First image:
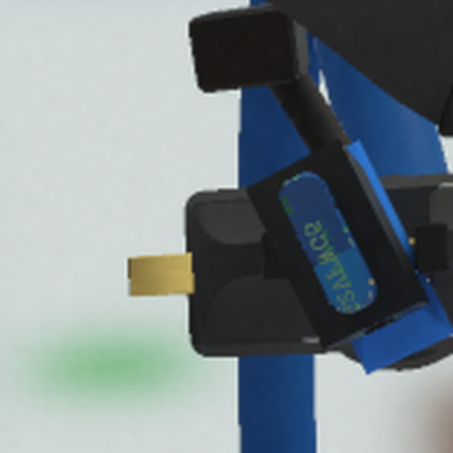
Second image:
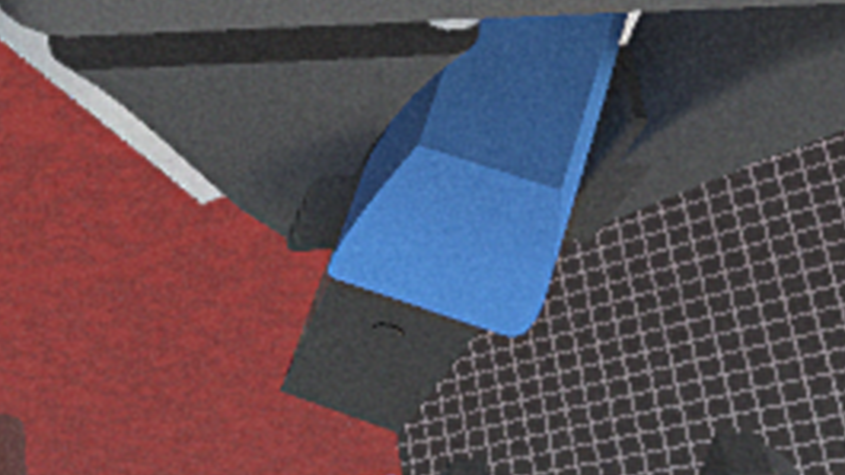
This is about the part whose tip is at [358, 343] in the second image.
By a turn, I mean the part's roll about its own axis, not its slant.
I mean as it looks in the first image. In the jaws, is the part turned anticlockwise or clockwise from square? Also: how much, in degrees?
23.5° anticlockwise
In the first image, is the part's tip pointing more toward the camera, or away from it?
Toward
